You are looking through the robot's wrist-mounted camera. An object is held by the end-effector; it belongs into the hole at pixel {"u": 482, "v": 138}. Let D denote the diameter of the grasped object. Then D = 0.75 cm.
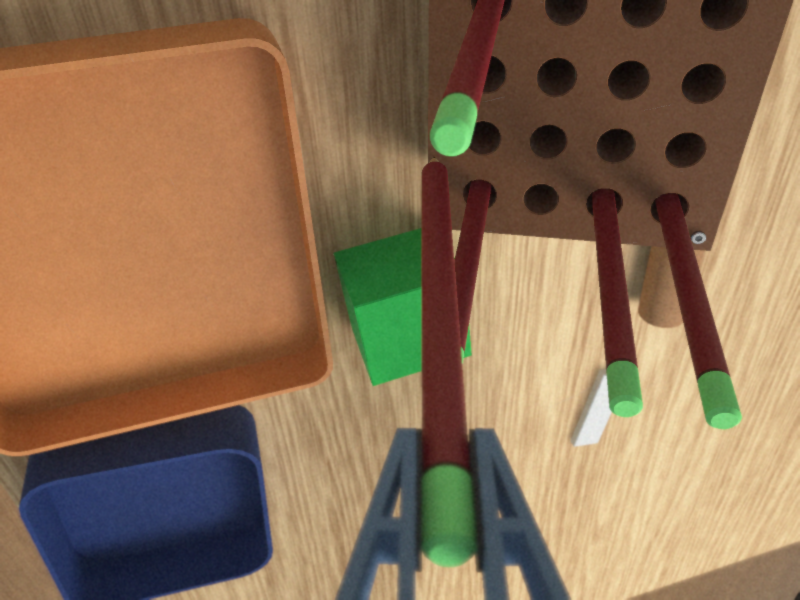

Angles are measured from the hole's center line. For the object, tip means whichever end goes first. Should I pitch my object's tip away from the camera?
No.
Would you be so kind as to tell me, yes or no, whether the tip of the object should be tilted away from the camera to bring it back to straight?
No
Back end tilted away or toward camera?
toward
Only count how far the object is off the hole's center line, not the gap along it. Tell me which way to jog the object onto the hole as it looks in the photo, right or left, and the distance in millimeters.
Right, 13 millimeters
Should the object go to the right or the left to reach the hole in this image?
The right
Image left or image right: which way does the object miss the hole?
Image left
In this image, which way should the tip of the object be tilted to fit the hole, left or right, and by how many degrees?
Right, 9 degrees
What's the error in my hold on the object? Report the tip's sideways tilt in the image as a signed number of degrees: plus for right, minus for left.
-9°
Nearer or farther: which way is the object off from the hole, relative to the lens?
Nearer
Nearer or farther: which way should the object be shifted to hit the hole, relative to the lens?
Farther
